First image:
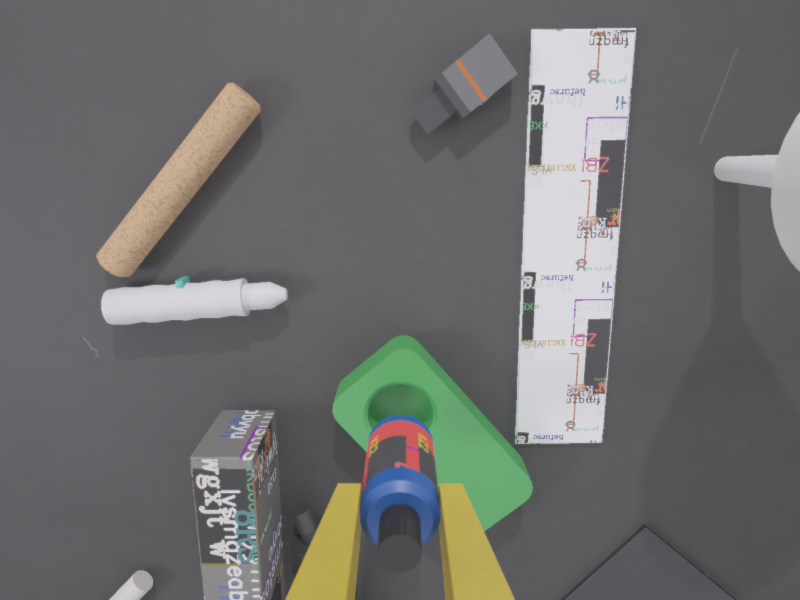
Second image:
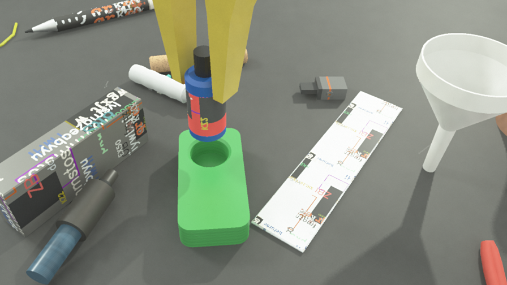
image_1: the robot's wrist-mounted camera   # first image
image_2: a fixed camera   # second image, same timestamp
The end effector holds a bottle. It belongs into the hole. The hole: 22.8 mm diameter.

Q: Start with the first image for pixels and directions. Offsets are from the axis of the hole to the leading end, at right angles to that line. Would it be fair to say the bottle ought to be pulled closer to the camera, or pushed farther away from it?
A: pulled
